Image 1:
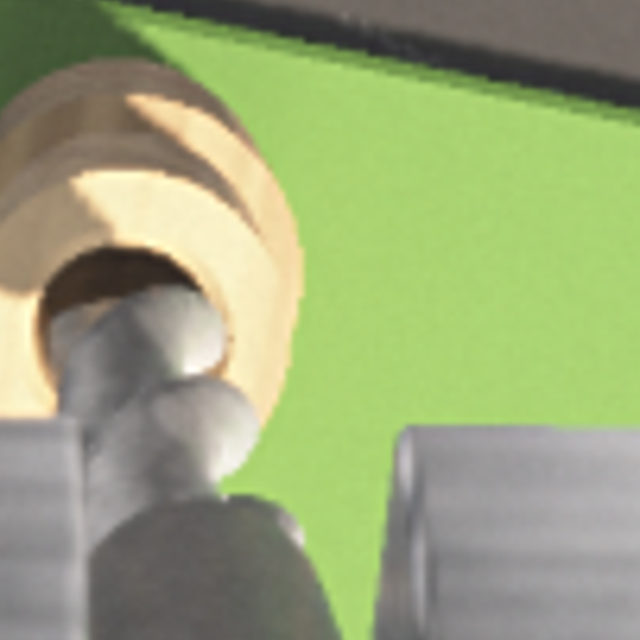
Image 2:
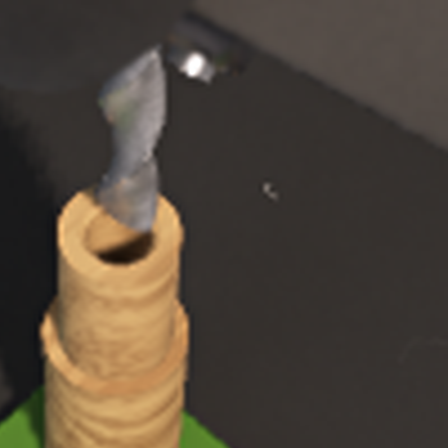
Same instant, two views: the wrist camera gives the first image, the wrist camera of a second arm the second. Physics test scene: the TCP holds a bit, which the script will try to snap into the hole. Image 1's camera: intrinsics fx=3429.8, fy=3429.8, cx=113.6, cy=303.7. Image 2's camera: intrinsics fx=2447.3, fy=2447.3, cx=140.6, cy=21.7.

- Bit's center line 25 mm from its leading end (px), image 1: (158, 448)
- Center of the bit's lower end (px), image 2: (125, 211)
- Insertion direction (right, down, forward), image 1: [0.00, -0.13, 0.99]
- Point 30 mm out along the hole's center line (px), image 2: (124, 95)
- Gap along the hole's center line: 4.7 mm
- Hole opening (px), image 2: (119, 232)

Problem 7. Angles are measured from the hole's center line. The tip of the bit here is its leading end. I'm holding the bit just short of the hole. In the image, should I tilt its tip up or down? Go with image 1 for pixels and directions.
Down

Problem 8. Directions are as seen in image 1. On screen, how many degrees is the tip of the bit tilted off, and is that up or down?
2.0°, up
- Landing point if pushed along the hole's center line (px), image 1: (134, 327)
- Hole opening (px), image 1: (123, 336)
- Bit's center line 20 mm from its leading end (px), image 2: (130, 126)
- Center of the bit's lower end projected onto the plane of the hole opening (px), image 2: (124, 231)
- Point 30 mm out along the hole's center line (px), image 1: (128, 439)
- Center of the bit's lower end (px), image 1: (135, 341)
